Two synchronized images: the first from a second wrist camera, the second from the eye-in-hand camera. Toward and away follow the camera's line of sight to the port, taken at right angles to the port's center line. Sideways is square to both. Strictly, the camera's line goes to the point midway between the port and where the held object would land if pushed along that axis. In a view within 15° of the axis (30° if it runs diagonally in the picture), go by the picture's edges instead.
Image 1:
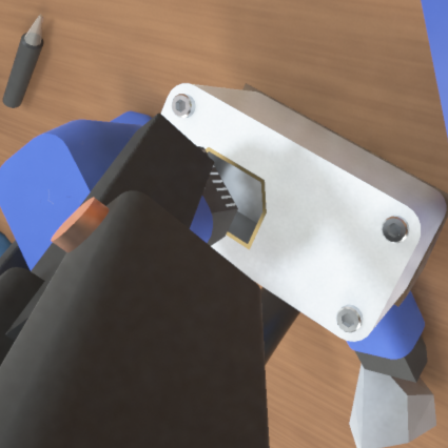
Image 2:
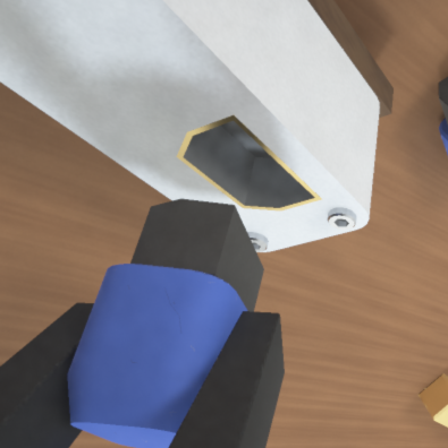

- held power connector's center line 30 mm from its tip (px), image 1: (79, 207)
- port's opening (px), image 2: (246, 172)

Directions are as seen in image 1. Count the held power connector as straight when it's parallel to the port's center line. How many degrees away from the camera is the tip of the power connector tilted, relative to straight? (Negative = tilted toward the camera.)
2°

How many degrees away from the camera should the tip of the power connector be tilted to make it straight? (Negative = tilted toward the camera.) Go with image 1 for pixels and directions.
-2°

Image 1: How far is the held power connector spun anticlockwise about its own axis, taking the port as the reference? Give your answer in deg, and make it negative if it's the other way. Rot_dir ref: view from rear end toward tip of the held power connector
-29

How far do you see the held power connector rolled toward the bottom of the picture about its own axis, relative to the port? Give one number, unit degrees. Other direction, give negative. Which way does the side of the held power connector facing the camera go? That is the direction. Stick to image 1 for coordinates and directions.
29

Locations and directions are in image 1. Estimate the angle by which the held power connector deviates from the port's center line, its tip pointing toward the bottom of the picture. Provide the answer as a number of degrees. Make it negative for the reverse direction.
3

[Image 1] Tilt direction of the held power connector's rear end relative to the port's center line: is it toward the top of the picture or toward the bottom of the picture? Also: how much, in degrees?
up, 3°
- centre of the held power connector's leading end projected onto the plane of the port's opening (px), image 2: (226, 170)

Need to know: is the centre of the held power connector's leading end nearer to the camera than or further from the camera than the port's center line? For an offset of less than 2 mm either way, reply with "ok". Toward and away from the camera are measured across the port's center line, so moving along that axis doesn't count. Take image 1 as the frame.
nearer

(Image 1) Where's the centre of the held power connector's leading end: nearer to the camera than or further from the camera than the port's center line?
nearer
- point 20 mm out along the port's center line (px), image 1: (165, 206)
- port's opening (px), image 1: (222, 193)
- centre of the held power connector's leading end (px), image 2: (210, 234)
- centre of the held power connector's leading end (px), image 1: (196, 195)
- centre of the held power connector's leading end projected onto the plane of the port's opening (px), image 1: (234, 187)
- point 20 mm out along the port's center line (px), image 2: (225, 265)
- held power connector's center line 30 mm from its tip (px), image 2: (159, 404)

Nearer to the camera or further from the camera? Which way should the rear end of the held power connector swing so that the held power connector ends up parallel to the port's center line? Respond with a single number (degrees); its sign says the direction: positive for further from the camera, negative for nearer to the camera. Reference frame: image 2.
-3
